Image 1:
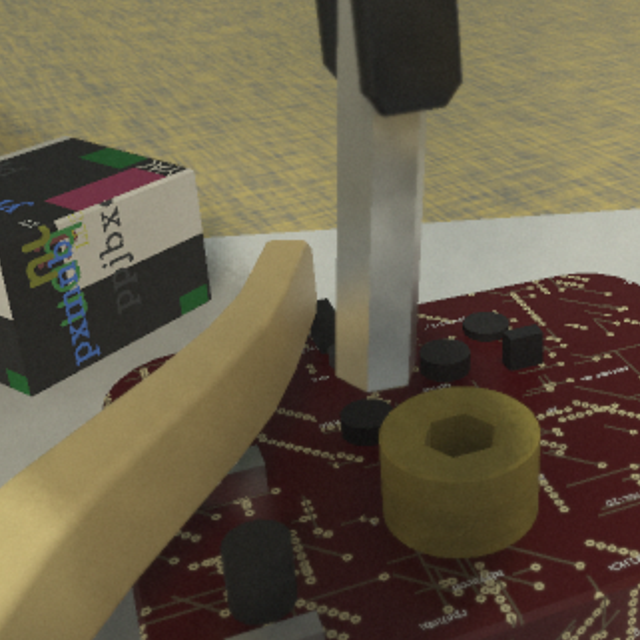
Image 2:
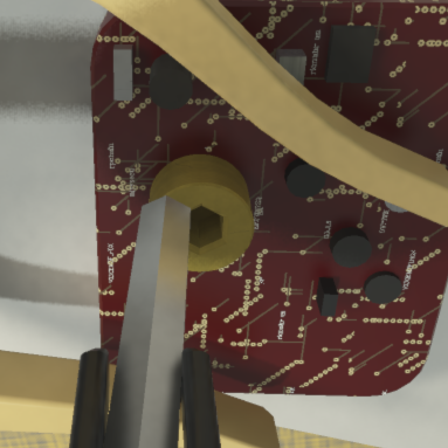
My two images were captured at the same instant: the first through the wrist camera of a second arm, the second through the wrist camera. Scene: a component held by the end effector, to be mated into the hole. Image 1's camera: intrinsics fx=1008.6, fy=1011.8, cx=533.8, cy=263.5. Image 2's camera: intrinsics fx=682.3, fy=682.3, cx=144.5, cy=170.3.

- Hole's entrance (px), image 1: (460, 429)
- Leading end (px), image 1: (376, 373)
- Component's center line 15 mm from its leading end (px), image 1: (379, 241)
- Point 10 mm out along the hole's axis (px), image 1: (458, 356)
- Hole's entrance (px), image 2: (200, 229)
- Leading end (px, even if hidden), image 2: (166, 216)
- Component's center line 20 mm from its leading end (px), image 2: (156, 307)
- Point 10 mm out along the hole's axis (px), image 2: (203, 263)
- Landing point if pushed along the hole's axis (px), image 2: (166, 172)
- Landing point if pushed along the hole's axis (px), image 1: (382, 485)

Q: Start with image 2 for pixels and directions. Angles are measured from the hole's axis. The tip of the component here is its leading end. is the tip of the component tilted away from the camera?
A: no

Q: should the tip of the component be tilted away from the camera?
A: yes

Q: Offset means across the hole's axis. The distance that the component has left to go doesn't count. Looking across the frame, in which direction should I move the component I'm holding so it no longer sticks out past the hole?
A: To the right.

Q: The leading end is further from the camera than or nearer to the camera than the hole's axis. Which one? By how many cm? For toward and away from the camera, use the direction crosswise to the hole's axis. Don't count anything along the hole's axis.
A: 1.19 cm nearer

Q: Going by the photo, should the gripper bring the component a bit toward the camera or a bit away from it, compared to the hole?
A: A bit away from the camera, 11.9 mm.

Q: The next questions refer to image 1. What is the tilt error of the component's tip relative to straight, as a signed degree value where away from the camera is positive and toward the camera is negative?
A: +1.7°

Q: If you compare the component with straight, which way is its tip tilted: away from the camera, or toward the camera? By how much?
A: Away from the camera, 1.7 degrees
